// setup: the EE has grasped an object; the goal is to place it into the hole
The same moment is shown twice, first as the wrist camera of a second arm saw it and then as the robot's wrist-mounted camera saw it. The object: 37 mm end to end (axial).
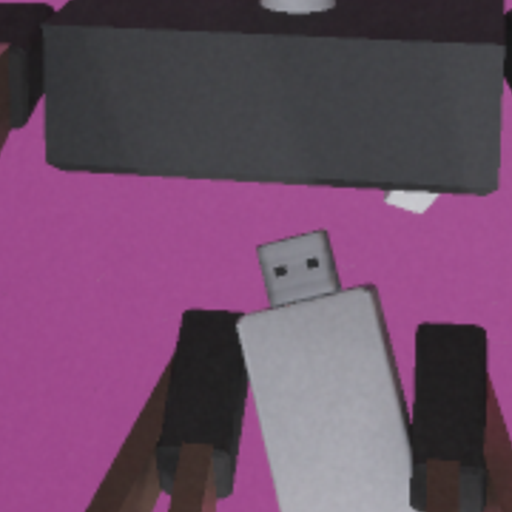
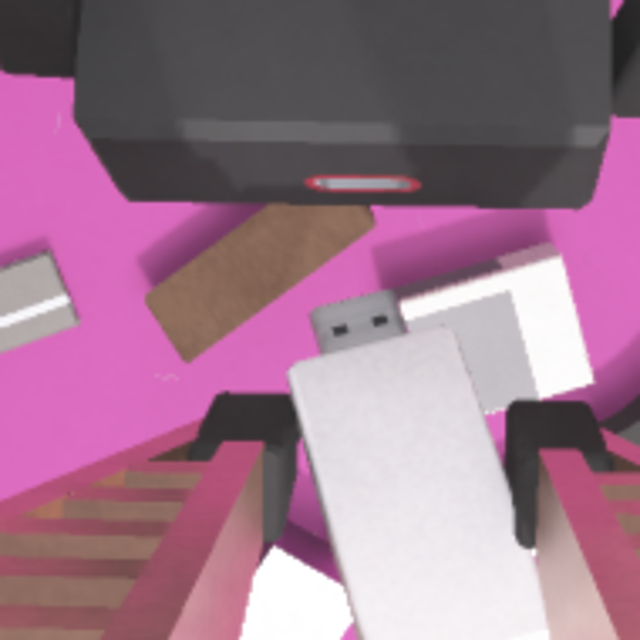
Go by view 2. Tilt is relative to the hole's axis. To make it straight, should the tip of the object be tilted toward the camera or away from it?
The tip should be tilted 21.9° toward the camera.
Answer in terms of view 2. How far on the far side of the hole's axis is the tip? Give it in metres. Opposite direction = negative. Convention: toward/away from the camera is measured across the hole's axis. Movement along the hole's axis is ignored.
0.0012
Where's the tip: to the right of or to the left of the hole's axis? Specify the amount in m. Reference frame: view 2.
left, 0.0006 m
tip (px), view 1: (290, 236)
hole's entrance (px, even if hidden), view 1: (296, 145)
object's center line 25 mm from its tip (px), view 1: (346, 465)
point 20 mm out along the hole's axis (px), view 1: (295, 315)
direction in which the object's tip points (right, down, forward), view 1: [-0.24, -0.95, 0.18]
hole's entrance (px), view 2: (363, 183)
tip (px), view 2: (352, 303)
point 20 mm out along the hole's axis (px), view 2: (356, 397)
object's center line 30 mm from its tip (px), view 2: (443, 593)
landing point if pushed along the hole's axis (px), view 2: (355, 187)
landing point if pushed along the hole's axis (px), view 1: (291, 141)
